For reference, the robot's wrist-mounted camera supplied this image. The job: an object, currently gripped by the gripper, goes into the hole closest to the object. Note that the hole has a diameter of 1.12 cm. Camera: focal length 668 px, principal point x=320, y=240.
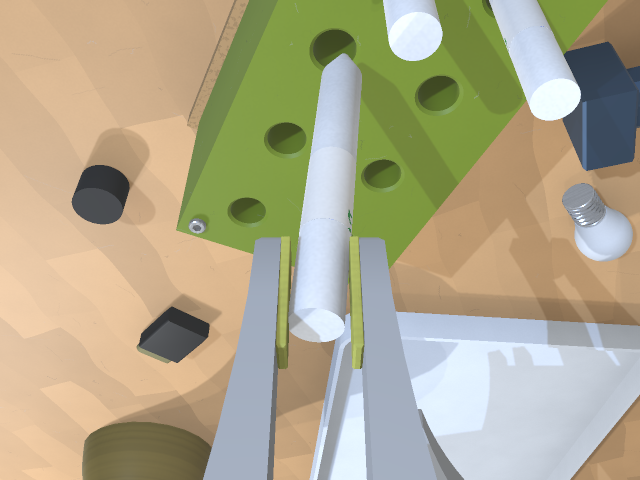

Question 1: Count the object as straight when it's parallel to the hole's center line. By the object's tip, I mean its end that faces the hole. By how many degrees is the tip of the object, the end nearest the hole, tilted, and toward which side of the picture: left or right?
5° to the right

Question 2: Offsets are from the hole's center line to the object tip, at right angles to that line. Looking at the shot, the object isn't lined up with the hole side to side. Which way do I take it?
Left

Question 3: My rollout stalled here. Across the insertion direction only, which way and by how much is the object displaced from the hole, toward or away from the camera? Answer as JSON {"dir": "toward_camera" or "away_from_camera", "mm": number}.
{"dir": "toward_camera", "mm": 2.2}

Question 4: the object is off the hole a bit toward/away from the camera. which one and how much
toward, 2.2 mm
